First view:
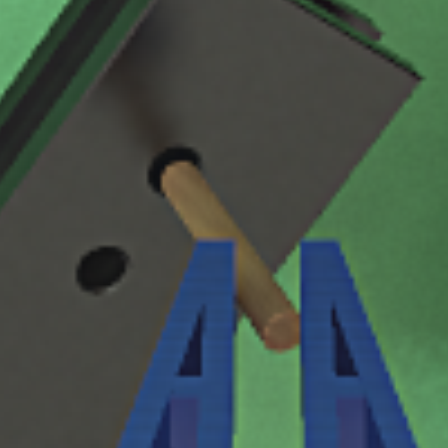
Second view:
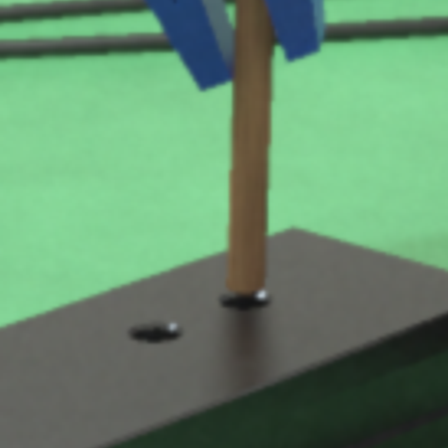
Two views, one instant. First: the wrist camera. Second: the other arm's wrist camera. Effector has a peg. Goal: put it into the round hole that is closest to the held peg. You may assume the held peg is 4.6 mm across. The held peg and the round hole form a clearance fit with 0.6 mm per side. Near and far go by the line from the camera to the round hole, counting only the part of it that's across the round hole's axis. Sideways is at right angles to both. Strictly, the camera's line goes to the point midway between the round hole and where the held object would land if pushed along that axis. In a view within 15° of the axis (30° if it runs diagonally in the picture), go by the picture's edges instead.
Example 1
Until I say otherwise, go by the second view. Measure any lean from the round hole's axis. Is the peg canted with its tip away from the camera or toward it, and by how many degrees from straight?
Tip toward the camera, 3°

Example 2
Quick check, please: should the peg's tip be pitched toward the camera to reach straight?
No

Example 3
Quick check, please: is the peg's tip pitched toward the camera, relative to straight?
Yes
